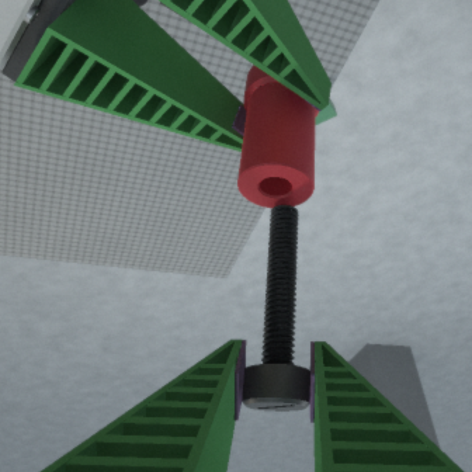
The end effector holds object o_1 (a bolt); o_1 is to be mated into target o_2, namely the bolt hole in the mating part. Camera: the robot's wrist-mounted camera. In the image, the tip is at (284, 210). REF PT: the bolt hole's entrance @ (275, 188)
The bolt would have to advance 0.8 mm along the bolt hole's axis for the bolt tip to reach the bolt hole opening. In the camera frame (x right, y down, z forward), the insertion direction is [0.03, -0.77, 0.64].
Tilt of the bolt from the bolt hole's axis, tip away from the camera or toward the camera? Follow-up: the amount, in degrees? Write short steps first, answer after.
If it were straight, the bolt would be seen about 56° from end-on
It's seen about 62° from end-on
Its tail end leans 62 - 56 = 6° away from the camera, so its tip points toward the camera
Final answer: toward, 6 degrees

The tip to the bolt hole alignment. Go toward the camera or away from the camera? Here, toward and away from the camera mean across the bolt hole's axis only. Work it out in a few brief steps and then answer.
Tip at (284, 210), bolt hole at (275, 188)
Gap along the axis ≈ 0.8 mm
Pushed straight in, it lands at (284, 208)
Its miss has a component of 19.9 px away from the camera
Scale that way ≈ 2.12 px/mm
Offset = 19.9 / 2.12 = 9.4 mm
Final answer: toward
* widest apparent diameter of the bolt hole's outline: 33 px
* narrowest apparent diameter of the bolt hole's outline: 19 px
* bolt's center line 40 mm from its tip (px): (277, 364)
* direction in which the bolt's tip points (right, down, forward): [0.02, -0.83, 0.56]
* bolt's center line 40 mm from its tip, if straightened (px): (275, 359)
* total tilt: 6 degrees
